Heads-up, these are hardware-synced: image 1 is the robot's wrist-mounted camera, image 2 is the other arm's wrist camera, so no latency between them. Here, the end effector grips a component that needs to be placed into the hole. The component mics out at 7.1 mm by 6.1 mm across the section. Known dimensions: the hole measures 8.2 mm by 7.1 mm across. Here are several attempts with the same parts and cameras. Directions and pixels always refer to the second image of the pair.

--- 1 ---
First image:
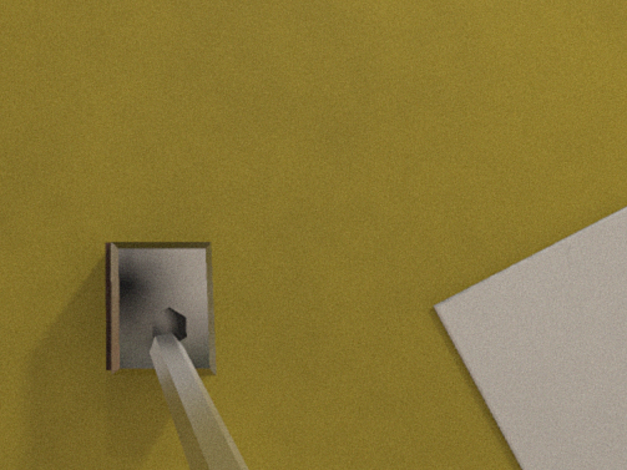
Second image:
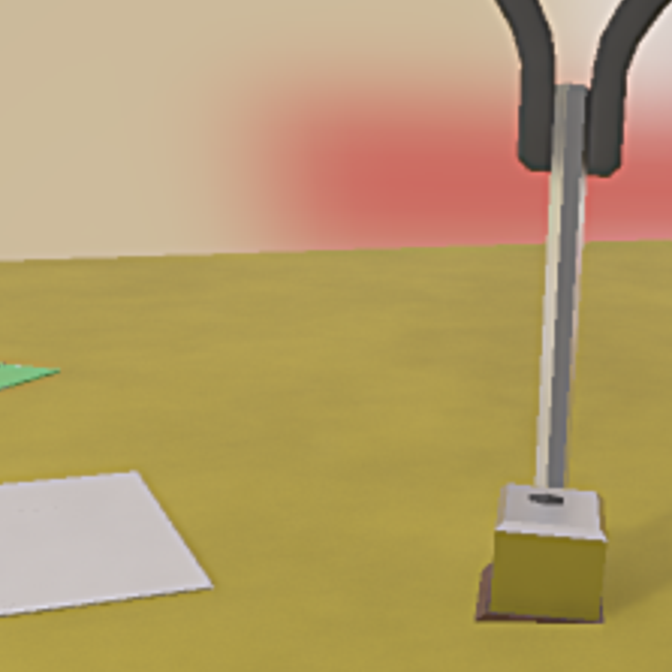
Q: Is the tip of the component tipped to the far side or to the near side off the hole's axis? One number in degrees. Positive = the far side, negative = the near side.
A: -12
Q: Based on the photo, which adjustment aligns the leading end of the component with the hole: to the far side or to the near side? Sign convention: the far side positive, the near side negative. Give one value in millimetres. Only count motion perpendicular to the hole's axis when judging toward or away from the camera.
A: -4
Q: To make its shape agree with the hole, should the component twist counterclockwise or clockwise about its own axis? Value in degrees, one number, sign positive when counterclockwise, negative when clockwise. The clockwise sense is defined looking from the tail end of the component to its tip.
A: +19
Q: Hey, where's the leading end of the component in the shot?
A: x=551, y=486
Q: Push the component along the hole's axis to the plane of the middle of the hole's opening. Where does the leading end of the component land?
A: x=551, y=493
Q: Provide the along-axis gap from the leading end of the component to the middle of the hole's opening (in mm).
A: 2

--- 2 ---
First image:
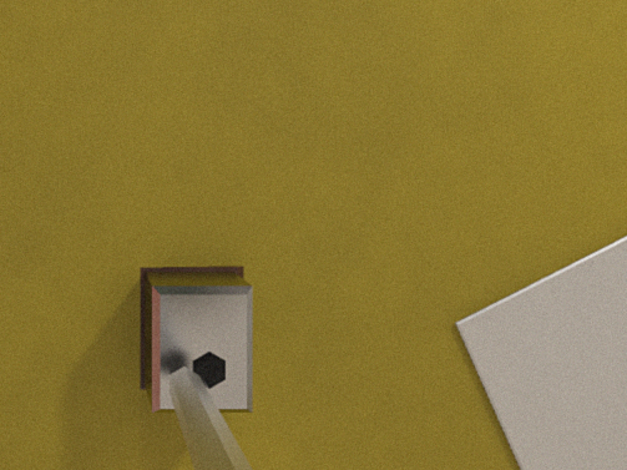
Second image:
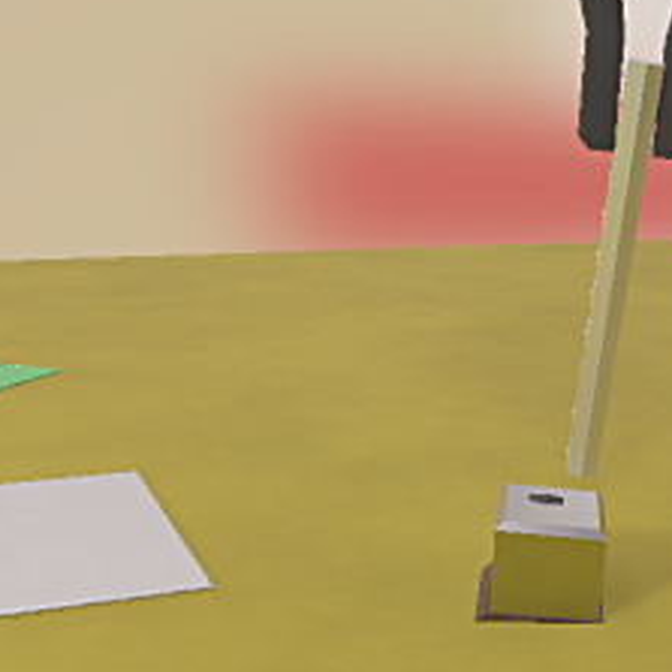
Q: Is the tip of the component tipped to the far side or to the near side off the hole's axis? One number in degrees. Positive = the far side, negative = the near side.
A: +7
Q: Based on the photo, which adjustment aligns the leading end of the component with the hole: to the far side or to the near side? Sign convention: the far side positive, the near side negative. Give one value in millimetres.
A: -1
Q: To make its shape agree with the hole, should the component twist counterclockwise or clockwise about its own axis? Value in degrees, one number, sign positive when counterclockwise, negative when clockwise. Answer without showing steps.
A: 0
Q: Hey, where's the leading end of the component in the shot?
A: x=581, y=469
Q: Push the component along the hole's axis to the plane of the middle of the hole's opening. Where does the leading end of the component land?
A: x=578, y=501
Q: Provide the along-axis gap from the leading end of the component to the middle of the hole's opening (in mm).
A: 7

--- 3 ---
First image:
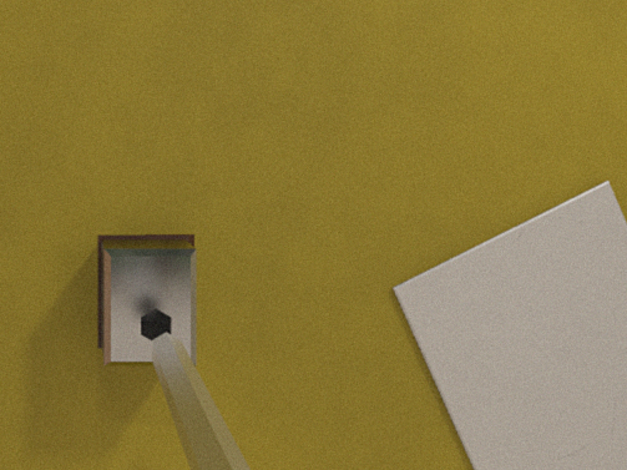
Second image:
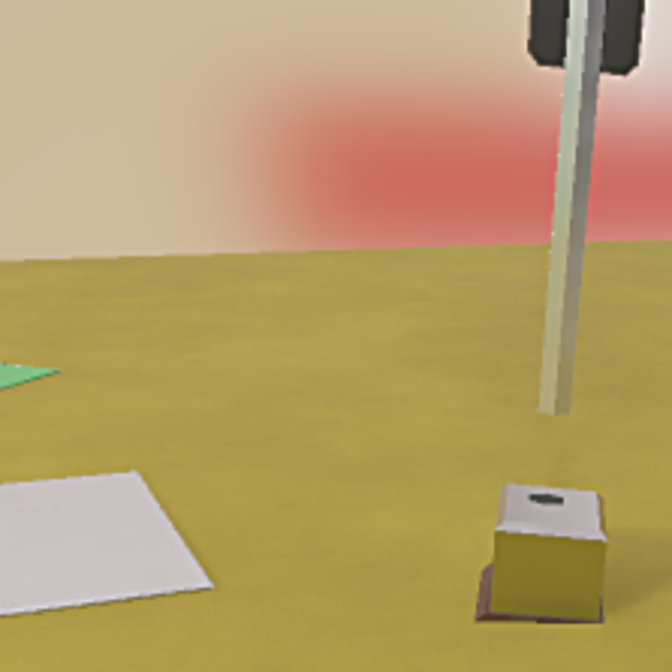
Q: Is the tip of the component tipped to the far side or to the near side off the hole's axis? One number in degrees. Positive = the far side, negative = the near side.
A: 0
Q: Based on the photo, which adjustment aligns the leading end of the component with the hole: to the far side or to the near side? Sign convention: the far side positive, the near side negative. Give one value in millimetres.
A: 0
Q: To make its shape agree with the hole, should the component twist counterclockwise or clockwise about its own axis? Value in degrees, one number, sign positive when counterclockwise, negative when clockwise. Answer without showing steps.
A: 0
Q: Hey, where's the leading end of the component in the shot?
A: x=553, y=410
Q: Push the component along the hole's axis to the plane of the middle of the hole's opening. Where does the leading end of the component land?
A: x=546, y=499
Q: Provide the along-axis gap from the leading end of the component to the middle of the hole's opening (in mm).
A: 18

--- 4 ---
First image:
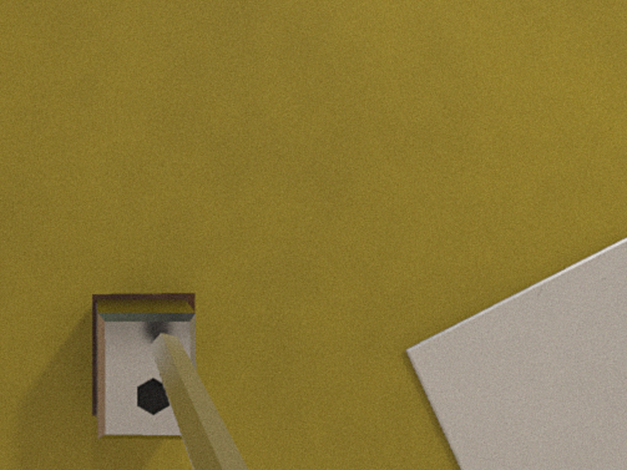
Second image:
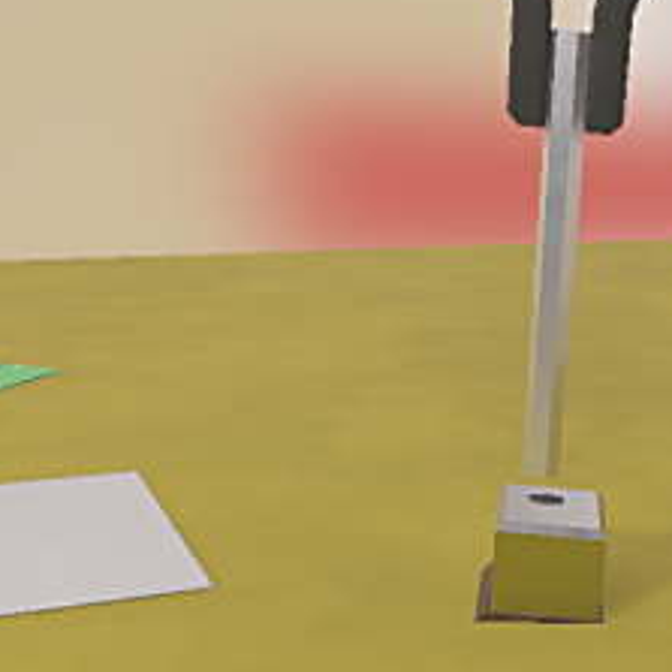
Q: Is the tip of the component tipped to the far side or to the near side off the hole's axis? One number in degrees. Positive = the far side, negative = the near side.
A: -2
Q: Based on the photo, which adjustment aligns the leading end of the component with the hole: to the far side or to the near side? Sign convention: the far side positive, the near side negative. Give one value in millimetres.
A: +13
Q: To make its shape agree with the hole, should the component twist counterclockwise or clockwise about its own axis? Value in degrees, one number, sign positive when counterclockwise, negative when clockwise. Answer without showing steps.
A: -18
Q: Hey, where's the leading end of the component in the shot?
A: x=540, y=473
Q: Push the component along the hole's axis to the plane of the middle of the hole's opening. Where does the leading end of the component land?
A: x=536, y=517
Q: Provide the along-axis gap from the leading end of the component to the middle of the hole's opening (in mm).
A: 9

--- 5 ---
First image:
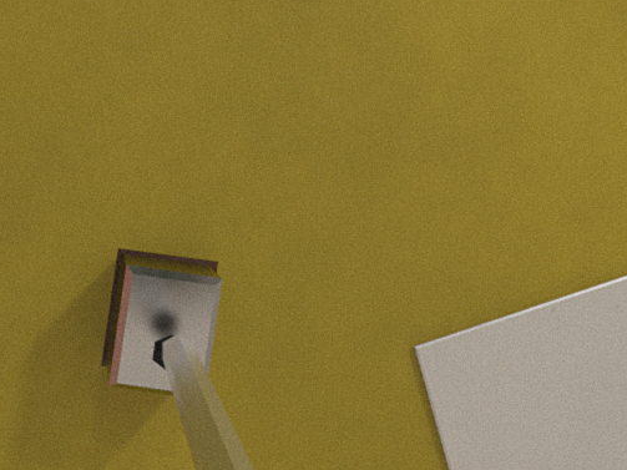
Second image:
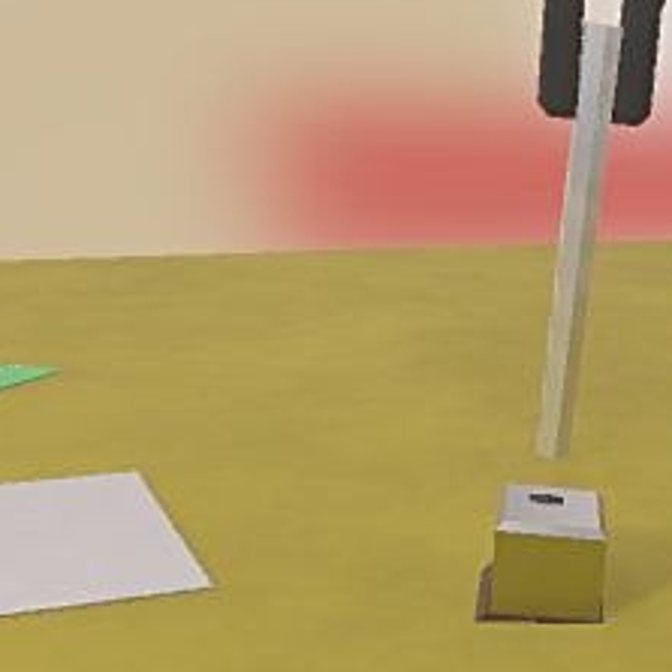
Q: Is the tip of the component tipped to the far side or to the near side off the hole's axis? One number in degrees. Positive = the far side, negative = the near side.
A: 0
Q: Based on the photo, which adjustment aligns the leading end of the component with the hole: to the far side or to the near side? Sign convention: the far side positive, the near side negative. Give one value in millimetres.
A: +4
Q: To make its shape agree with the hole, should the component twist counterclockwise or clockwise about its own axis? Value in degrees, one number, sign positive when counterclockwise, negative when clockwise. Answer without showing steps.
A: -8
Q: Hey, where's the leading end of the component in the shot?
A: x=551, y=453
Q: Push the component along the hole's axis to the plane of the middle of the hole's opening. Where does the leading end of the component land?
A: x=547, y=504
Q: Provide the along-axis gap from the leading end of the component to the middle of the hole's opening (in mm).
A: 10

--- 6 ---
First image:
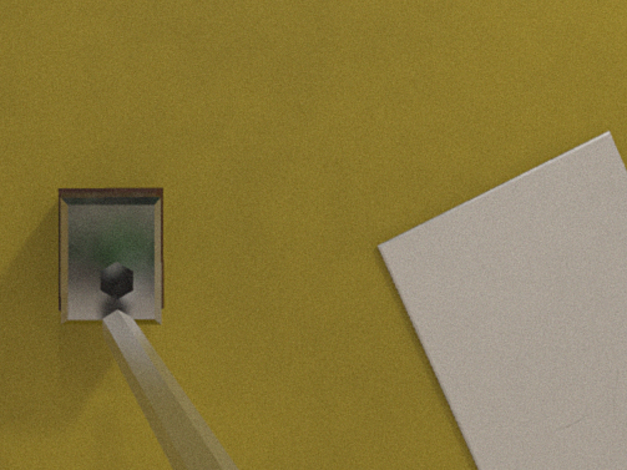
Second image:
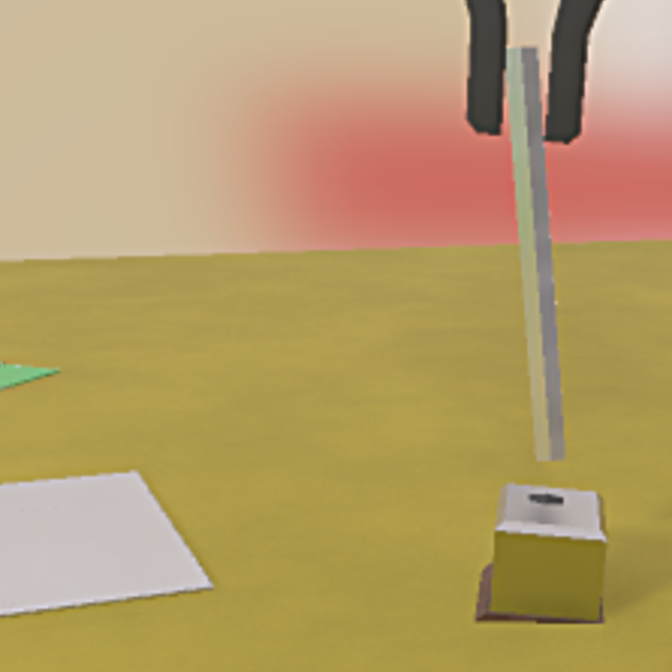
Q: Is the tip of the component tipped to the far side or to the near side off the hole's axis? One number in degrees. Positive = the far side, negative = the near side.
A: -5
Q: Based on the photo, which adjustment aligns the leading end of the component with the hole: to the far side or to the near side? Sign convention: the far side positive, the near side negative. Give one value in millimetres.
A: -8
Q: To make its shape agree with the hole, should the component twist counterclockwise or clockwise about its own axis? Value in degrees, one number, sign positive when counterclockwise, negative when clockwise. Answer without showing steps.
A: 0
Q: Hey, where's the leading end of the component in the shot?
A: x=550, y=457
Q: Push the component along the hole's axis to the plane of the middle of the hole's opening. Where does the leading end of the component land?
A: x=548, y=487
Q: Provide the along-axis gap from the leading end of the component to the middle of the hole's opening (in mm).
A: 6
